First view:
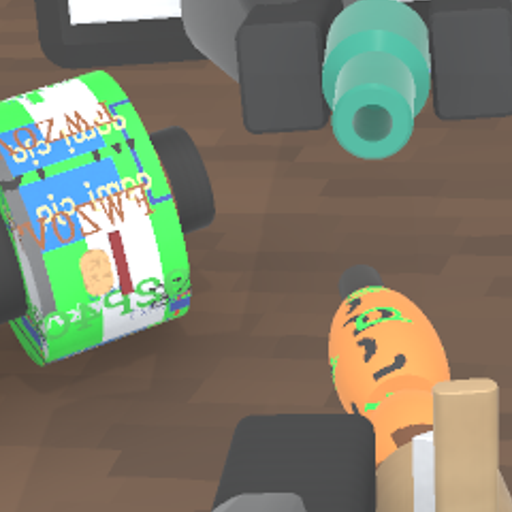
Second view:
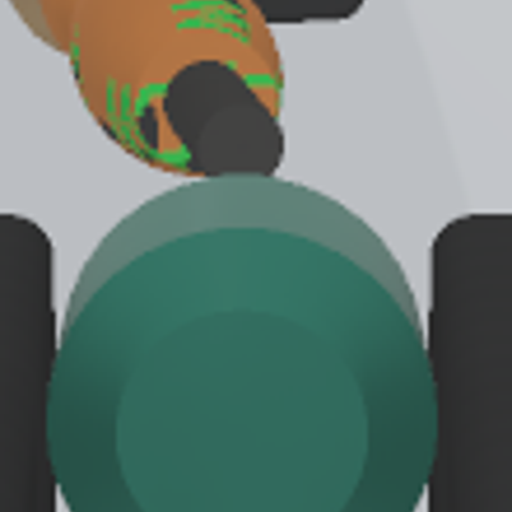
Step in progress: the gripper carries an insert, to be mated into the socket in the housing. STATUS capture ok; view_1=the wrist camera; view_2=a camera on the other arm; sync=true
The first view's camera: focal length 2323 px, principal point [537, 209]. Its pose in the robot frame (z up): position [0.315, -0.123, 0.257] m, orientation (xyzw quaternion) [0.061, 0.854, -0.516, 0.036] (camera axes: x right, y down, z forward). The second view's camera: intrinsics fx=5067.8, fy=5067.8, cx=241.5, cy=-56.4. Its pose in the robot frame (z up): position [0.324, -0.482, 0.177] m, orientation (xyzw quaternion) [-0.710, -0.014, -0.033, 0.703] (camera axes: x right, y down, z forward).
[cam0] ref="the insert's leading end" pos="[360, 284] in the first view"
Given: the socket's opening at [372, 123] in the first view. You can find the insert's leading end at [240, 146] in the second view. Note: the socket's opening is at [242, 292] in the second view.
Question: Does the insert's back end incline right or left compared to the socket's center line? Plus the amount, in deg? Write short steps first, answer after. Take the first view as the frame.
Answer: Tip at [360, 284]
30 mm back along its center line: [411, 431]
If it were straight, that would be at [344, 469]
The difference has a component of 63.6 px right
At about 14.74 px/mm, that's 63.6 / 14.74 = 4.3 mm
Its back end leans asin(4.3 / 30) = 8° that way, so its tip points left
So: right, 8°
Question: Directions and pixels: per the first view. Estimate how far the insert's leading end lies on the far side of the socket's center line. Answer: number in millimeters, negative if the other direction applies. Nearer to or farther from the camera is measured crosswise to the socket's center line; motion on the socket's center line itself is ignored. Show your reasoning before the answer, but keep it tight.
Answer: Tip at [360, 284], socket at [372, 123]
Gap along the axis ≈ 36.0 mm
Pushed straight in, it lands at [373, 124]
Its miss has a component of 0.9 px away from the camera
Scale that way ≈ 9.92 px/mm
Offset = 0.9 / 9.92 = 0.1 mm
So: 0.1
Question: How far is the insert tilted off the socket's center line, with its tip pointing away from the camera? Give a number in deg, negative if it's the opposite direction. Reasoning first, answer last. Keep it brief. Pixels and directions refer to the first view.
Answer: Tip at [360, 284]
30 mm back along its center line: [411, 431]
If it were straight, that would be at [344, 469]
The difference has a component of 39.5 px towards the camera
At about 12.96 px/mm, that's 39.5 / 12.96 = 3.0 mm
Its back end leans asin(3.0 / 30) = 6° that way, so its tip points away from the camera
So: 6
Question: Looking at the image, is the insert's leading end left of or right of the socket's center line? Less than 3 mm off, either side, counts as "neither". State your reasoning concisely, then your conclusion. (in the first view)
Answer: Tip at [360, 284], socket at [372, 123]
Gap along the axis ≈ 36.0 mm
Pushed straight in, it lands at [373, 124]
Its miss has a component of 0.9 px right
Scale that way ≈ 10.65 px/mm
Offset = 0.9 / 10.65 = 0.1 mm
So: neither
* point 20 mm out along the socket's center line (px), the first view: [365, 205]
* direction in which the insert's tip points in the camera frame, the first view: [-0.19, -0.30, 0.93]
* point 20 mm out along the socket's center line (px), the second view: [242, 202]
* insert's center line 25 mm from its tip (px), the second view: [149, 29]
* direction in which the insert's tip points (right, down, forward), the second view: [0.16, 0.17, -0.97]
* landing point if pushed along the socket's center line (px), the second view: [239, 295]
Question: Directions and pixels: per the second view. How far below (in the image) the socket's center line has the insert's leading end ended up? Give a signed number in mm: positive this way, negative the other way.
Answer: 0.1
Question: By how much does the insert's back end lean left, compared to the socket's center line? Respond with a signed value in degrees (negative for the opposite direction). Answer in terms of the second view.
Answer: 9
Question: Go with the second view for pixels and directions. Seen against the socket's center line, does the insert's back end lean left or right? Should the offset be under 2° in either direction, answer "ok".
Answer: left
